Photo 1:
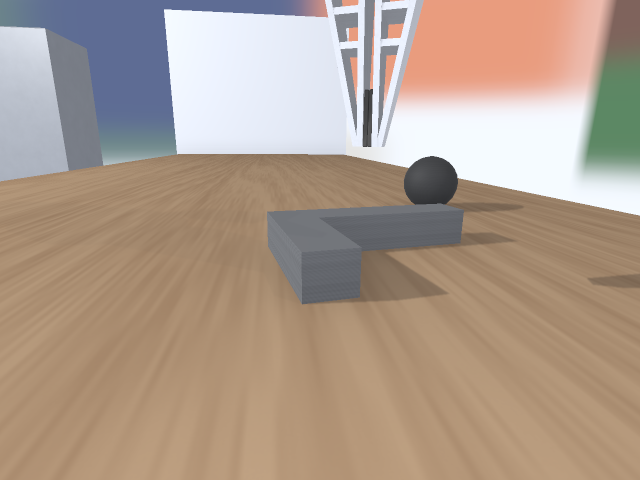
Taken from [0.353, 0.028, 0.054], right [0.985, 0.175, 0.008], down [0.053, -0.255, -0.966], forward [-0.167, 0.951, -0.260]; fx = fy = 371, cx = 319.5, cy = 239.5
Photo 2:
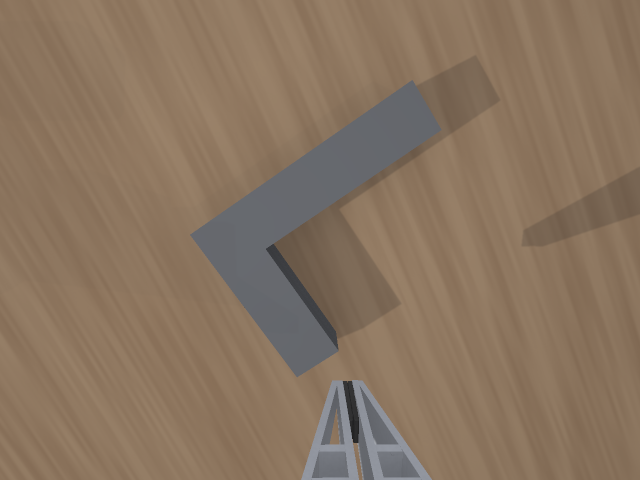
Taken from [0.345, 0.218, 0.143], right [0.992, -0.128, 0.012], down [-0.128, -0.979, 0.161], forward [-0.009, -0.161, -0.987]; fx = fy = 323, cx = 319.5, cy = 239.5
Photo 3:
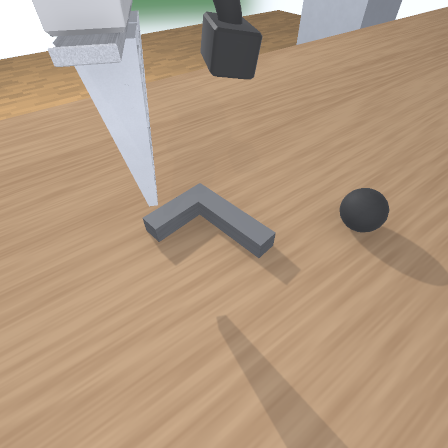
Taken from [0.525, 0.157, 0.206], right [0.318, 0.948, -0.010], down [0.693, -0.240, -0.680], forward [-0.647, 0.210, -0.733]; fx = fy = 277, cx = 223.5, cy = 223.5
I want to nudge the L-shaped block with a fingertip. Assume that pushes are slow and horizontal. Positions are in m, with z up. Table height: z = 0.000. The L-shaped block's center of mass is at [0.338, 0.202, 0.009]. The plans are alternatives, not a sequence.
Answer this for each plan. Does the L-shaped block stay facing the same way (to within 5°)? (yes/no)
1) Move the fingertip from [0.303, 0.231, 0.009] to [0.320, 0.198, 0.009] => no
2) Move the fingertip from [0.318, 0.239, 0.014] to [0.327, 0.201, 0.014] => no
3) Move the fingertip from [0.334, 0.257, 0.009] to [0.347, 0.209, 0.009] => no
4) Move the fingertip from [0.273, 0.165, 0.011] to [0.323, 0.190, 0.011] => yes
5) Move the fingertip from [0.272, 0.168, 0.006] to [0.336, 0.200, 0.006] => yes
